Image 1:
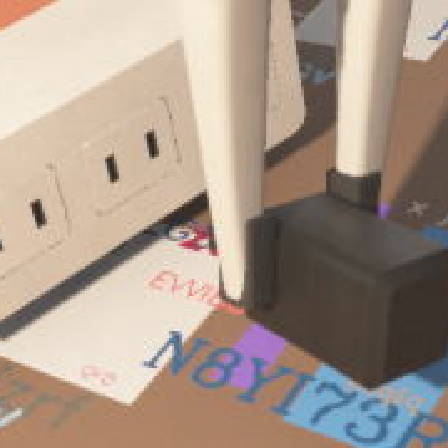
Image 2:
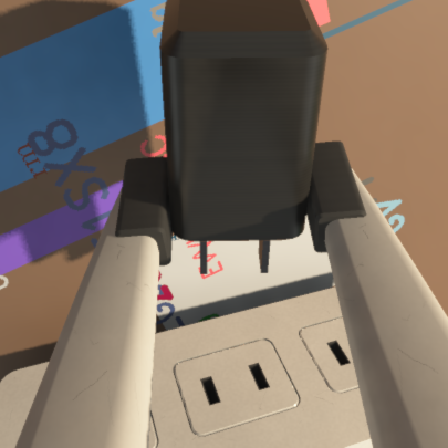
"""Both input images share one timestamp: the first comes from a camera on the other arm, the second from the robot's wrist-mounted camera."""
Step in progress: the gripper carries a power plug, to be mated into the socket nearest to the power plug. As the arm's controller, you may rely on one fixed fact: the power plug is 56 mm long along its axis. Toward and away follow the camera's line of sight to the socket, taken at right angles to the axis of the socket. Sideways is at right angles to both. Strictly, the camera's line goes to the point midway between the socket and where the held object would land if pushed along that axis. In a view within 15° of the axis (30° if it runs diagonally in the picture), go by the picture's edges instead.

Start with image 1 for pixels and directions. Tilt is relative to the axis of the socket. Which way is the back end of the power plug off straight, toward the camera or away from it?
Toward the camera, by 2°.
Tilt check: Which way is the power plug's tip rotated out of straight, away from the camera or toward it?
The tip is rotated 2° away from the camera.
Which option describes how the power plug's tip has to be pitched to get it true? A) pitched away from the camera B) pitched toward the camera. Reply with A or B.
B
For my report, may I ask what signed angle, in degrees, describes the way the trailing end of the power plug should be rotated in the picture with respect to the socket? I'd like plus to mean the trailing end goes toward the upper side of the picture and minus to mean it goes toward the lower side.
-2°
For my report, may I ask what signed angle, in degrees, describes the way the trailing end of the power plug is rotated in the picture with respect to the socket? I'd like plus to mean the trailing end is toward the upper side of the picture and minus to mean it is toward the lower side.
+2°
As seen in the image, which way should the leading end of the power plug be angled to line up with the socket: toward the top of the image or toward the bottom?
top
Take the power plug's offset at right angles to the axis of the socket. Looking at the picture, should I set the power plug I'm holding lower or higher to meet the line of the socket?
higher
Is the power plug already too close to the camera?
No
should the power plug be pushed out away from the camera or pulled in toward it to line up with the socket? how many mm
pulled in toward the camera, 2.1 mm
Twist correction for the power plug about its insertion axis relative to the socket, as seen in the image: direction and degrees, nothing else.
counterclockwise 17°
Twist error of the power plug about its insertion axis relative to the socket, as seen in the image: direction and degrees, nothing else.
clockwise 17°
